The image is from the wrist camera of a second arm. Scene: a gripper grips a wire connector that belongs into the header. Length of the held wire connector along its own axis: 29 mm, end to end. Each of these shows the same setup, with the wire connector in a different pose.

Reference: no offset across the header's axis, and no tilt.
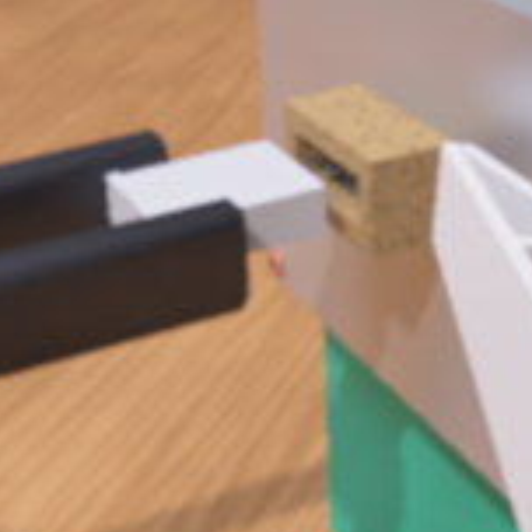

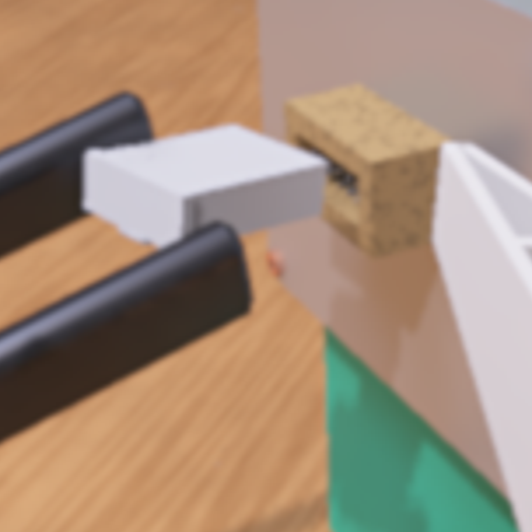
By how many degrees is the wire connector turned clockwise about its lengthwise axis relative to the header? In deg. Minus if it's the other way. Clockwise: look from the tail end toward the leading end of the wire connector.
-1
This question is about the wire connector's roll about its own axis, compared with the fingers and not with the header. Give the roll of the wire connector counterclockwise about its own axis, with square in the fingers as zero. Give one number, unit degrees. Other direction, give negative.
+22
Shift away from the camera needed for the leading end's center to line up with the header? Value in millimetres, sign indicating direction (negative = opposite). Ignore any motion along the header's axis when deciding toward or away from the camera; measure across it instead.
+11.0
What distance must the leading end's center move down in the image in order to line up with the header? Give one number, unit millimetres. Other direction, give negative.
+3.4
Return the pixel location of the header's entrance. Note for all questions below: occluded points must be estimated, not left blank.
(326,177)
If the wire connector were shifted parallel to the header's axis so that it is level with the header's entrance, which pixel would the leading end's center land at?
(349,150)

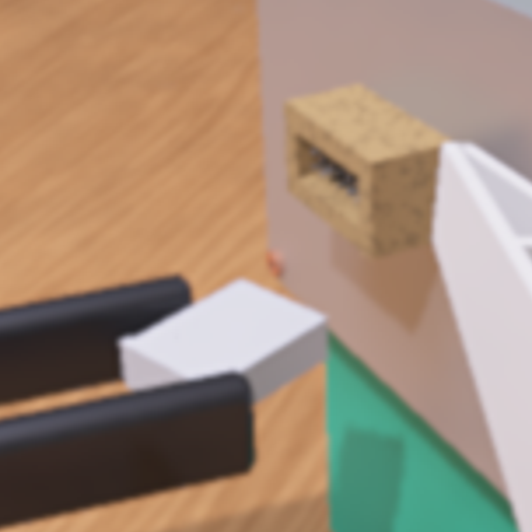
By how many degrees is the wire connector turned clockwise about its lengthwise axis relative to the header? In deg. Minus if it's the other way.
0
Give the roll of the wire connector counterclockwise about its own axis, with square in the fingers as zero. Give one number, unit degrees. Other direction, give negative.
0
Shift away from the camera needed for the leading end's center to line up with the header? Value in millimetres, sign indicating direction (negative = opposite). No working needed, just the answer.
-23.3
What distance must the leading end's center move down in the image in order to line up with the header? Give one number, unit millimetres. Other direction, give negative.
-21.7
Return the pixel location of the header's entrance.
(326,177)
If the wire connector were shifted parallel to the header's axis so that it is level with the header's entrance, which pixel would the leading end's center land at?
(306,311)

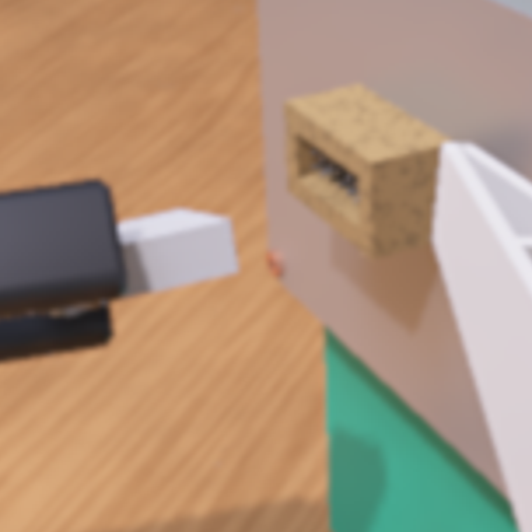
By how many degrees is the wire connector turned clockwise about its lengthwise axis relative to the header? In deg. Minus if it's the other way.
-19
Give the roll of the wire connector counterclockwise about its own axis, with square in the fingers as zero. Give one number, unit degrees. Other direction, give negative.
-26
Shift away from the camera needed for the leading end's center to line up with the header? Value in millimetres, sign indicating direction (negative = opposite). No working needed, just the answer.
-3.1
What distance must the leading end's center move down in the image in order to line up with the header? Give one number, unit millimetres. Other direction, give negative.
-5.1
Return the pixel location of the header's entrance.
(326,177)
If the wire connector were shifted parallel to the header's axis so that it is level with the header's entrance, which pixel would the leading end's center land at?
(326,208)

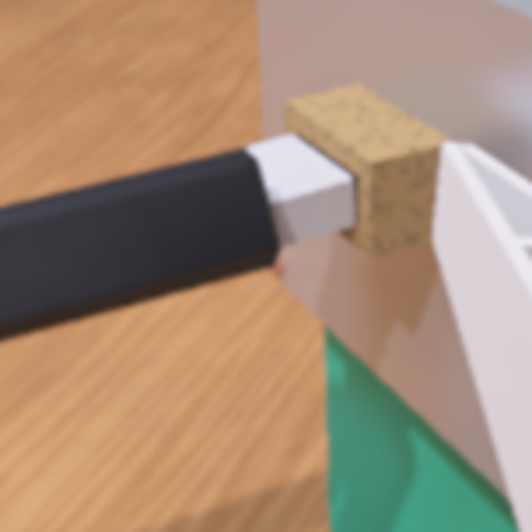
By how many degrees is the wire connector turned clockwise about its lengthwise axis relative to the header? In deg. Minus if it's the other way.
0
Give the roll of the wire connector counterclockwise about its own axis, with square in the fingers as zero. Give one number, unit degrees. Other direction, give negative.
-27
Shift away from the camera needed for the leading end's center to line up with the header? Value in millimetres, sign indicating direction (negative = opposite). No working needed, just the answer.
0.0
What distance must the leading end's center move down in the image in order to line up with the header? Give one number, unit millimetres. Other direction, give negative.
0.0
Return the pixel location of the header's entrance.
(326,177)
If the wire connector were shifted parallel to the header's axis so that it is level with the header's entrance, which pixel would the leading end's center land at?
(326,177)

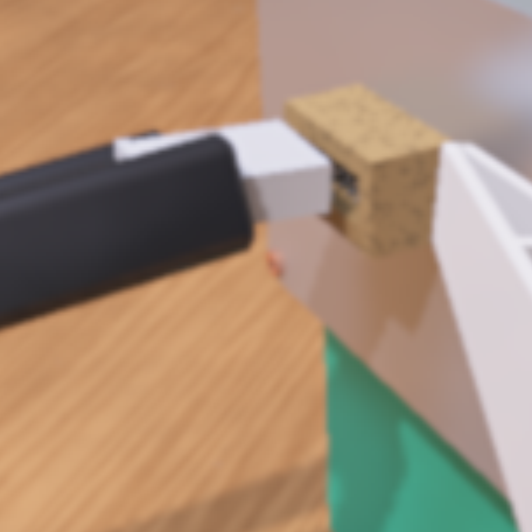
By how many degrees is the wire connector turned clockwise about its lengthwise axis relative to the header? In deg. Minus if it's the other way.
-1
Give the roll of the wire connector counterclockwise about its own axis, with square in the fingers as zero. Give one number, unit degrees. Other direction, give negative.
-18
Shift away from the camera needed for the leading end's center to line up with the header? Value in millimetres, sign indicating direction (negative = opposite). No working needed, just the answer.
+1.5
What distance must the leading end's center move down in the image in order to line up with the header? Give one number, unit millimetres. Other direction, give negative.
+3.0
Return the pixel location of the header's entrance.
(326,177)
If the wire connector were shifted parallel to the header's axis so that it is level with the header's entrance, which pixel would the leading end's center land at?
(325,159)

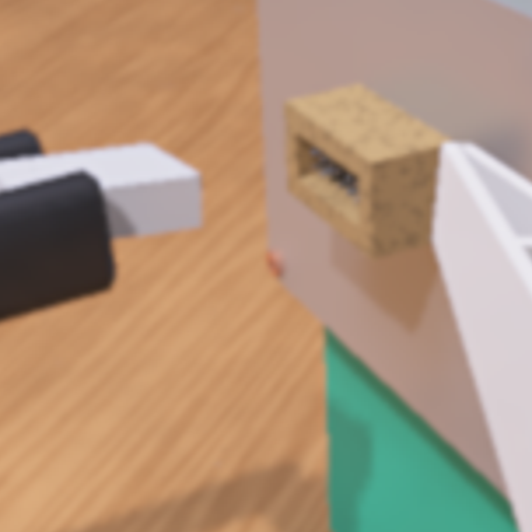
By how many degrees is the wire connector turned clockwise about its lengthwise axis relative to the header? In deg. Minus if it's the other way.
-8
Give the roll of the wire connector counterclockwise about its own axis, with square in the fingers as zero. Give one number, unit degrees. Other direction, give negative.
-1
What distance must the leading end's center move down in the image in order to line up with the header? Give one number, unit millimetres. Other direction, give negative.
+5.0
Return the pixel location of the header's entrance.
(326,177)
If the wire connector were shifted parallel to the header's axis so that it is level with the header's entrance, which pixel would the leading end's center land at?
(319,148)

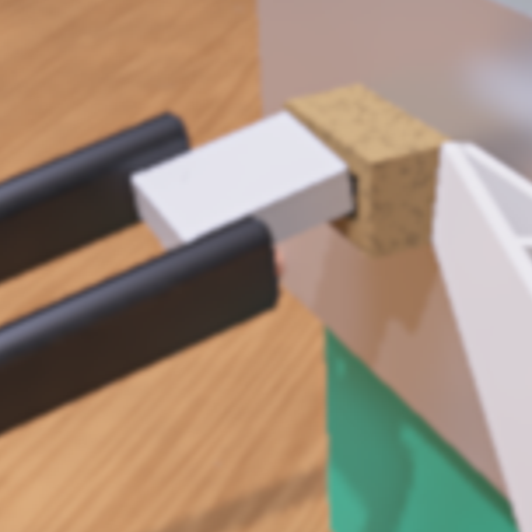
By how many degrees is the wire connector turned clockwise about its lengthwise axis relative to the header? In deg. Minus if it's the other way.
+6
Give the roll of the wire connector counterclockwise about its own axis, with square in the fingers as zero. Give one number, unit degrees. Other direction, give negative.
+8
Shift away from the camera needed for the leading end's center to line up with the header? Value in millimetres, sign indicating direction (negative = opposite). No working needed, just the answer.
+1.5
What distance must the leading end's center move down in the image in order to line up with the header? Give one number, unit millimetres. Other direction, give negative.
+3.3
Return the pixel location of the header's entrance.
(326,177)
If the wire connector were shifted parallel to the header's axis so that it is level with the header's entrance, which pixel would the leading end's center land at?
(325,157)
